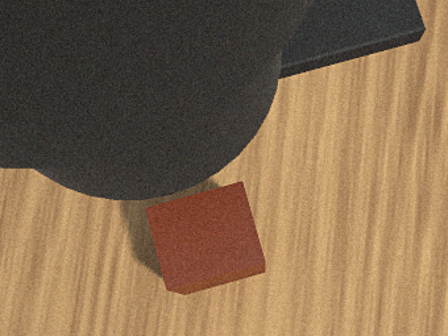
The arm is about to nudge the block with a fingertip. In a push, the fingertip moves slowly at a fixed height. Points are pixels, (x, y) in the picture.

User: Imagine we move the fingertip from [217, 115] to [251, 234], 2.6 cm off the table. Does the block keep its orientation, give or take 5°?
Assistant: No.
